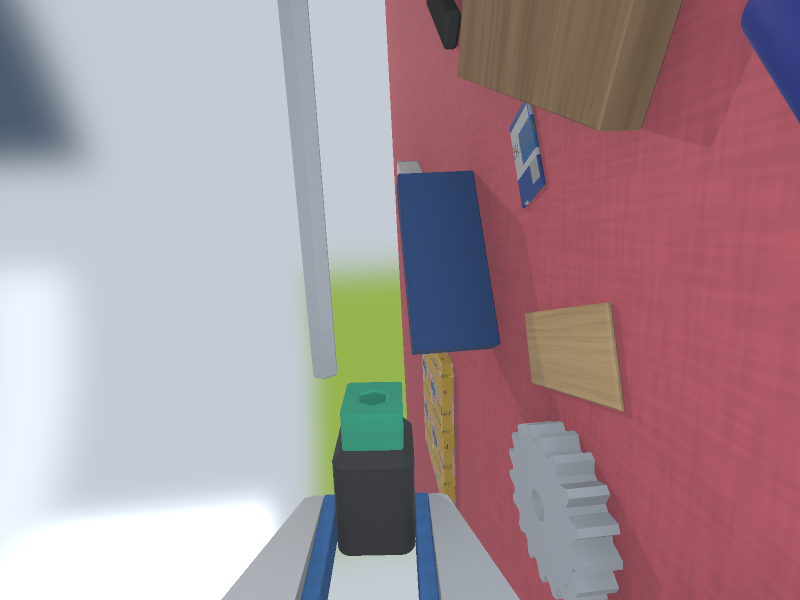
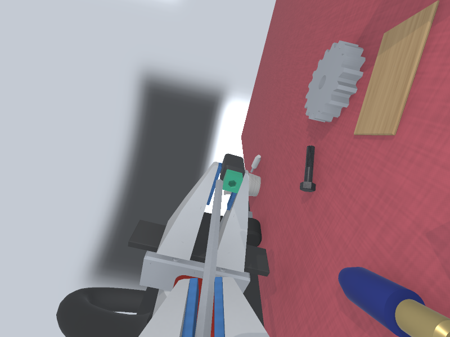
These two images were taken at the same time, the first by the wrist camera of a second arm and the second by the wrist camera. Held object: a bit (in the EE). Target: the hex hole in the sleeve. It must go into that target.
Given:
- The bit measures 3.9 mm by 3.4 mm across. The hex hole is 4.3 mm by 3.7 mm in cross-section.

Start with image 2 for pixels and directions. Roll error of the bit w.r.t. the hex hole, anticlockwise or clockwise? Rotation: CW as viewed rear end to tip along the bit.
Anticlockwise
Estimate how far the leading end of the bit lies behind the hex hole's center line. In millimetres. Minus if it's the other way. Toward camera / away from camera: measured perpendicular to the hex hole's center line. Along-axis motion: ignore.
-3
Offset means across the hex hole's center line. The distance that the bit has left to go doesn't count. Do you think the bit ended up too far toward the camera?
Yes
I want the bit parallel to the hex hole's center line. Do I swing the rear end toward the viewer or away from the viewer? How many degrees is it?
Away, 1 degree
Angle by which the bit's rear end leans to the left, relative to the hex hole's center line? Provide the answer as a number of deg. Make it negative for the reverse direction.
+1
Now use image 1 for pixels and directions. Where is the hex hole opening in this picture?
[373, 396]
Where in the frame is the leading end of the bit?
[325, 373]
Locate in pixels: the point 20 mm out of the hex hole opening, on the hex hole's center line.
[368, 262]
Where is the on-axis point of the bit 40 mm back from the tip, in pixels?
[299, 77]
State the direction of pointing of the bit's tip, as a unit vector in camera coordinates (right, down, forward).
[0.04, 0.97, 0.23]
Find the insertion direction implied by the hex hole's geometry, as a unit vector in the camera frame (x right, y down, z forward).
[0.02, 0.97, 0.24]
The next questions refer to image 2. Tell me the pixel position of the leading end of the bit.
[219, 182]
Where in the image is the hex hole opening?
[232, 184]
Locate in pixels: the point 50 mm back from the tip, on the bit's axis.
[209, 274]
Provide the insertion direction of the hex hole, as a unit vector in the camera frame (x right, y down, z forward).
[0.03, -0.47, 0.88]
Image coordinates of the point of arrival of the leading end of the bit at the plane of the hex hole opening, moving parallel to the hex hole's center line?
[219, 178]
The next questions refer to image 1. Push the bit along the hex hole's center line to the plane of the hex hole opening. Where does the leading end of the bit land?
[327, 393]
